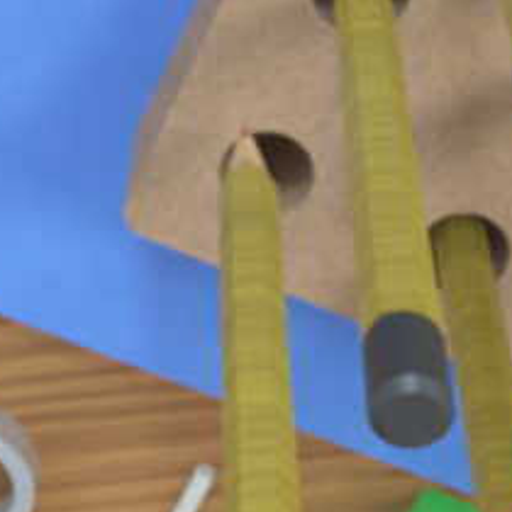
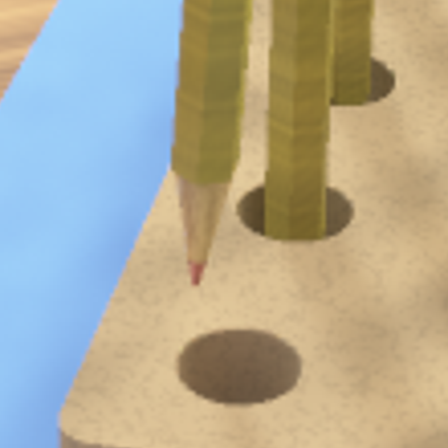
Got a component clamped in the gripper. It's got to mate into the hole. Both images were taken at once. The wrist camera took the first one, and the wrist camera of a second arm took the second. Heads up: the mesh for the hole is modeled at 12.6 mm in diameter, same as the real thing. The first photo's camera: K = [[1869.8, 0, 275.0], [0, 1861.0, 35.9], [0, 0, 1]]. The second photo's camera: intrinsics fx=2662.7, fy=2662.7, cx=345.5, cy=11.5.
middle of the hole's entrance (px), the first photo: [266, 174]
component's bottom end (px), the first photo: [244, 129]
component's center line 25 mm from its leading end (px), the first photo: [249, 232]
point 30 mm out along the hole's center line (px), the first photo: [265, 289]
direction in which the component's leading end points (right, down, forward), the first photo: [-0.04, -0.44, 0.90]
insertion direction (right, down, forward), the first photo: [0.00, -0.39, 0.92]
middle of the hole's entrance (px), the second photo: [239, 365]
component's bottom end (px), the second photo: [195, 284]
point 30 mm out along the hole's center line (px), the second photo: [246, 109]
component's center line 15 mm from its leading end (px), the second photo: [204, 165]
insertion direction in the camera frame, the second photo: [-0.04, 0.87, 0.49]
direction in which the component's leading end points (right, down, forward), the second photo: [-0.09, 0.84, 0.53]
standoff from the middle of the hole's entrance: 4.2 mm
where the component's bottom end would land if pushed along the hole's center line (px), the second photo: [194, 318]
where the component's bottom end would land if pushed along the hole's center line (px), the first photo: [245, 115]
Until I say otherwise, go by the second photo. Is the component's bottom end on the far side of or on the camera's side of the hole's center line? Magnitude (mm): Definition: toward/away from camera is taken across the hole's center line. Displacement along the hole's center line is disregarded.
7.9 mm to the far side
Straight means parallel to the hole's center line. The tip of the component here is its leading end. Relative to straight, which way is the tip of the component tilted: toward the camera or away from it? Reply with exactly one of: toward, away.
away
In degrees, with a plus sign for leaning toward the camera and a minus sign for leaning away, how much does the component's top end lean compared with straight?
+3°
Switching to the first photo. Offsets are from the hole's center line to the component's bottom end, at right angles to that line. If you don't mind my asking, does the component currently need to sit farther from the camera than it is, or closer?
farther
